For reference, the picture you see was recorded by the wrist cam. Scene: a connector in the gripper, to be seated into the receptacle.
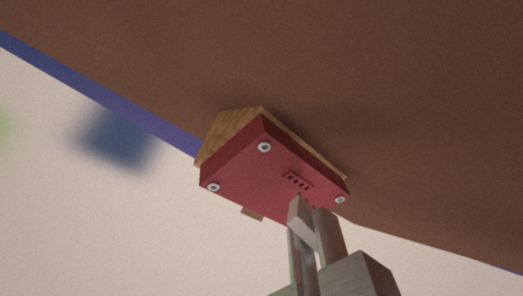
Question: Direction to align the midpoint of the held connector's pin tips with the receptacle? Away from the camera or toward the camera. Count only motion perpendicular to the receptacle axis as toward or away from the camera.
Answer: Toward

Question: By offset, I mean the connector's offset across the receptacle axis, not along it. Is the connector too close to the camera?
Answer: No.

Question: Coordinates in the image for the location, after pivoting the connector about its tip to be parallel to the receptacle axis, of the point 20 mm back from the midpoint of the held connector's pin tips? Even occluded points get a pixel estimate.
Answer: (321, 238)

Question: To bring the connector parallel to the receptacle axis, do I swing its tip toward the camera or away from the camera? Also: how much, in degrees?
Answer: 32° toward

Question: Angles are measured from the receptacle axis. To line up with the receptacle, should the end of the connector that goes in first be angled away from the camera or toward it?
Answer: toward

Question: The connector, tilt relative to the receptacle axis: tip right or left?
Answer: Right

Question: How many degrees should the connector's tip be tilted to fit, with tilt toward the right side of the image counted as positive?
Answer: -8°

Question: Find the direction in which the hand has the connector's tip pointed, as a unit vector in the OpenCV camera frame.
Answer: [0.18, -0.25, 0.95]

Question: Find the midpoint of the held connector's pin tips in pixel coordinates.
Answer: (309, 203)

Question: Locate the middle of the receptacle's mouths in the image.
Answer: (298, 183)

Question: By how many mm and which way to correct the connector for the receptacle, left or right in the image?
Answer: 2.3 mm left

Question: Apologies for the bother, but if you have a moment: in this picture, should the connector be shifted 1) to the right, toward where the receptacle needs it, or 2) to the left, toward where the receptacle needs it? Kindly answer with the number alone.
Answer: 2

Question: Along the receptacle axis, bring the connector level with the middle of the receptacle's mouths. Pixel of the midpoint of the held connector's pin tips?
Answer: (304, 186)

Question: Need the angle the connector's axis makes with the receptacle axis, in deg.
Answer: 33
